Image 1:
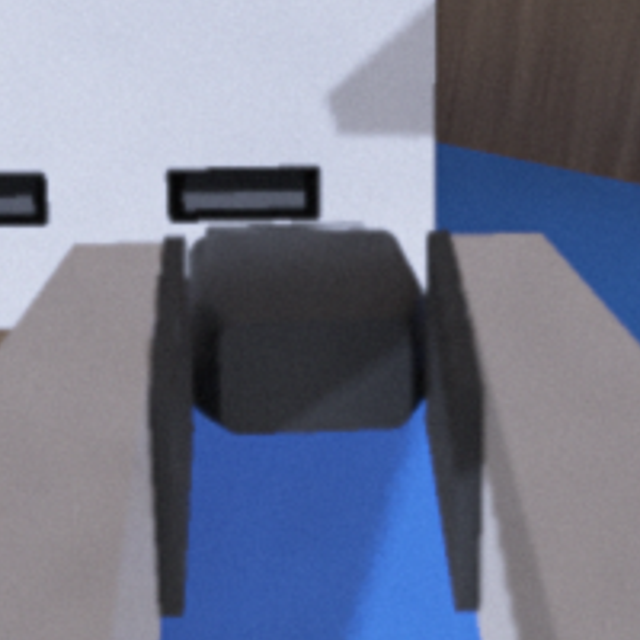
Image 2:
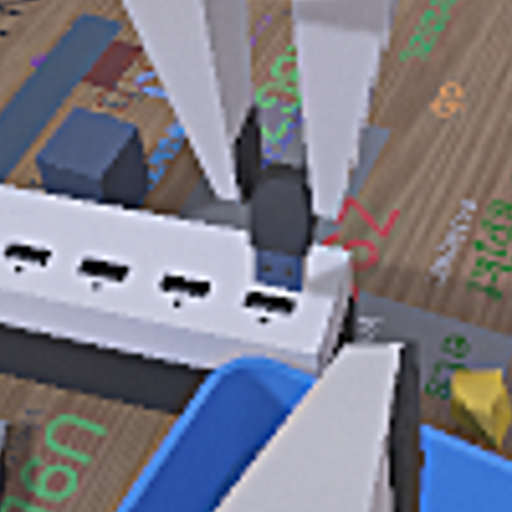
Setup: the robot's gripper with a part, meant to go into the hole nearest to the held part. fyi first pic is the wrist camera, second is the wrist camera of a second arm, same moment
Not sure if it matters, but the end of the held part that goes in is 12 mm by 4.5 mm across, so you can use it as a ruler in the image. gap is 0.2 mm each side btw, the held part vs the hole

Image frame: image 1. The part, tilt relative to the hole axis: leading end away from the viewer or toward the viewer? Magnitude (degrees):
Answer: away, 15 degrees
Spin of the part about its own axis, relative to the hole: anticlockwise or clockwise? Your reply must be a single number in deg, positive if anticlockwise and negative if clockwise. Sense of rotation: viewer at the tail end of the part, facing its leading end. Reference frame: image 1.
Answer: 0
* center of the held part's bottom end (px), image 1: [285, 252]
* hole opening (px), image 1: [244, 194]
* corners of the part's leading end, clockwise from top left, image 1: [204, 225], [364, 219], [366, 278], [206, 284]
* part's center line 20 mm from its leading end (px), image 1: [302, 323]
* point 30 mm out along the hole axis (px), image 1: [241, 398]
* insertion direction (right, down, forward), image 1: [0.02, -0.36, 0.93]
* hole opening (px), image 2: [269, 303]
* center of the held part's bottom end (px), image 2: [279, 282]
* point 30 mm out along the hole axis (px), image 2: [259, 224]
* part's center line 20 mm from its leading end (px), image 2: [282, 214]
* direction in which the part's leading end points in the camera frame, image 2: [-0.14, 0.80, 0.58]
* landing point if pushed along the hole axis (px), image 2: [281, 306]
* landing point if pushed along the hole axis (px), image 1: [283, 196]
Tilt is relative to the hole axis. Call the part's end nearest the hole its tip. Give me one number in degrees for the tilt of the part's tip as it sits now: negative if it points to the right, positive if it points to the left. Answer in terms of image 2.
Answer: +8°
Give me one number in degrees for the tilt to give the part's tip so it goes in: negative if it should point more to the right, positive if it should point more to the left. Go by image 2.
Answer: -8°
